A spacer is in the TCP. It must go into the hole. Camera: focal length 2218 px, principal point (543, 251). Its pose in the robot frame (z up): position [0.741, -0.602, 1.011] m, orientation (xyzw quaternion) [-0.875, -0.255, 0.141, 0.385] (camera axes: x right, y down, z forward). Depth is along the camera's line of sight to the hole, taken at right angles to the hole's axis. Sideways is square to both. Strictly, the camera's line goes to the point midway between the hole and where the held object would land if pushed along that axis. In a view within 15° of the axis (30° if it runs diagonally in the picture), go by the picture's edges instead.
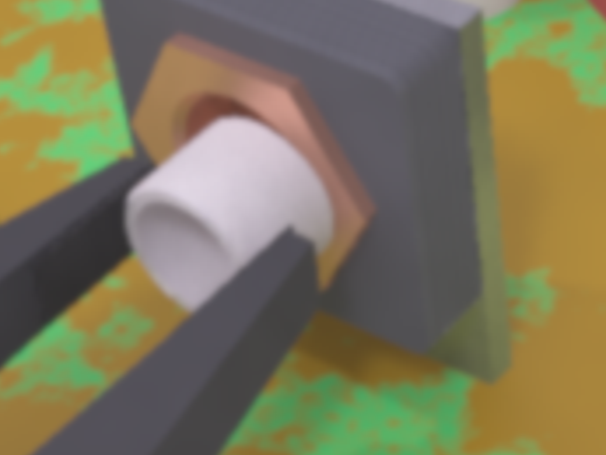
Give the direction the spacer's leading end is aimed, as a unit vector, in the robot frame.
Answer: [0.00, 1.00, 0.00]
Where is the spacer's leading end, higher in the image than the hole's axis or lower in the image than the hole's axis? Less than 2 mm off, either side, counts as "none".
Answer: lower
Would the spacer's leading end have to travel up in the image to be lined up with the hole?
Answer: yes
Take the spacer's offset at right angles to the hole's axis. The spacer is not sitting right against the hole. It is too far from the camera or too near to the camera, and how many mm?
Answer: Too near to the camera, by 4 mm.
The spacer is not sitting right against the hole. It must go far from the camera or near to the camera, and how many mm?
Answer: Far from the camera, by 4 mm.
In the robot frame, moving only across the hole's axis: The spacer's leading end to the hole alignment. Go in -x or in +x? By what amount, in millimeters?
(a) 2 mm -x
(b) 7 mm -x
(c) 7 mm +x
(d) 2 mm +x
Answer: b
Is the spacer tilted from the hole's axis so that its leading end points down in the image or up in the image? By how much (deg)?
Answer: 0°
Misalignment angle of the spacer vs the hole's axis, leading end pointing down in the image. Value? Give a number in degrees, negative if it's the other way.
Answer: 0
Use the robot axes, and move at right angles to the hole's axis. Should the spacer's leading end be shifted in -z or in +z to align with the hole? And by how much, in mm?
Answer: 1 mm +z
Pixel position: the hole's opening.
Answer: (244, 171)
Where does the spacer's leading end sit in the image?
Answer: (267, 188)
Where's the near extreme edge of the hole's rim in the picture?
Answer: (279, 140)
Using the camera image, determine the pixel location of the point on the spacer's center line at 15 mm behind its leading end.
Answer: (218, 231)
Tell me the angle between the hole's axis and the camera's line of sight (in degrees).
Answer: 57
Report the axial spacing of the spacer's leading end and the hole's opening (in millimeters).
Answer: 1
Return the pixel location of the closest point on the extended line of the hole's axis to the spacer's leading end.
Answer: (240, 175)
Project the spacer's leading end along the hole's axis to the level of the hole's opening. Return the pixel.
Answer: (271, 184)
